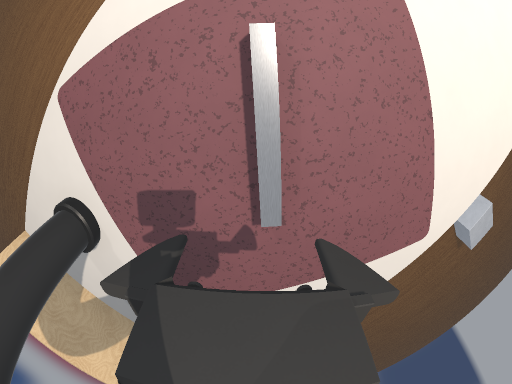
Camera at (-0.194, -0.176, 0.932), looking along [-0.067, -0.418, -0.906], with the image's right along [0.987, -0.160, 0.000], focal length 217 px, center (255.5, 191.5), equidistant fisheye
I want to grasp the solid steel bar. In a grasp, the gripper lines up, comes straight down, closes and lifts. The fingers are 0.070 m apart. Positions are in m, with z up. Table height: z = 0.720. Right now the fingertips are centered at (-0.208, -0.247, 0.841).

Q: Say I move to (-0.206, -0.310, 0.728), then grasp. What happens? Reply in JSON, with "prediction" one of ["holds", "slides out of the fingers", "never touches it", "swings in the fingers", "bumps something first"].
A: {"prediction": "never touches it"}
